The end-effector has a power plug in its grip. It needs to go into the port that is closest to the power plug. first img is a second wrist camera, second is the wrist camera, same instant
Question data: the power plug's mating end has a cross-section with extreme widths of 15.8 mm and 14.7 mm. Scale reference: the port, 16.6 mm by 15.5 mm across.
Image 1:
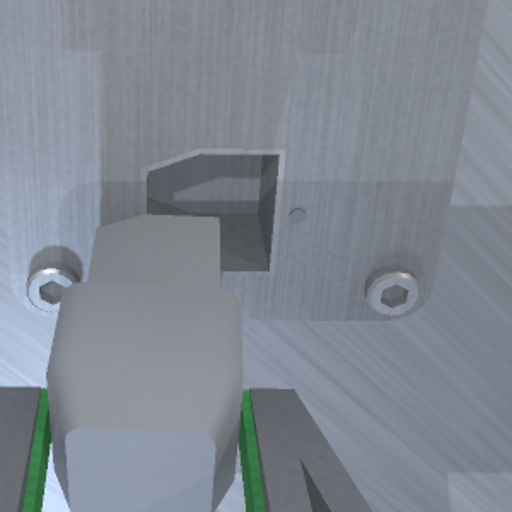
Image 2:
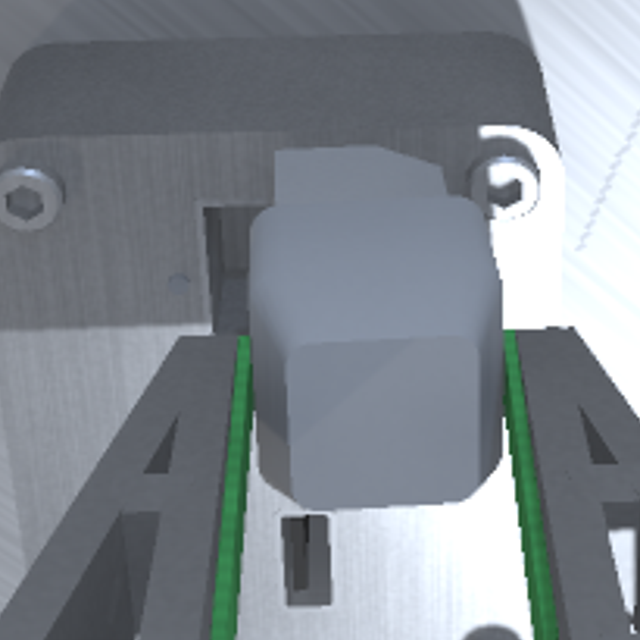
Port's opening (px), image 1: (210, 214)
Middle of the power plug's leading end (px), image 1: (156, 264)
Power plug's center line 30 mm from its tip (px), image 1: (140, 470)
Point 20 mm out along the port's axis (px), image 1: (221, 317)
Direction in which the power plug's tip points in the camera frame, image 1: [0.05, -0.56, 0.83]
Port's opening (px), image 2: (292, 280)
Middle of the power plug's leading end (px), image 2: (360, 225)
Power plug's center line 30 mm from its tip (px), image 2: (383, 416)
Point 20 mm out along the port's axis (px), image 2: (285, 425)
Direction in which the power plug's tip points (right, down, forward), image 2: [-0.05, -0.34, 0.94]
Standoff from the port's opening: 1.1 mm
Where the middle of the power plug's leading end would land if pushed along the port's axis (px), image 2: (359, 218)
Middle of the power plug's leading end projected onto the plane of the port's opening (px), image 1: (156, 259)

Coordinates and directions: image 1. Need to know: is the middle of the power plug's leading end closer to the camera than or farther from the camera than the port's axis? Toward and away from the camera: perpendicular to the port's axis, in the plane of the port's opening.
Farther

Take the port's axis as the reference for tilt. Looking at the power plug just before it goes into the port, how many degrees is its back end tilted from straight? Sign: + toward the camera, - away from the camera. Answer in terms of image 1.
-6°

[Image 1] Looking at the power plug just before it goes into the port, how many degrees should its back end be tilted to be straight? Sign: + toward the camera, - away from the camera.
+6°

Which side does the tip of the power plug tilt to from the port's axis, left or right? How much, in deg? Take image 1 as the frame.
Right, 3°
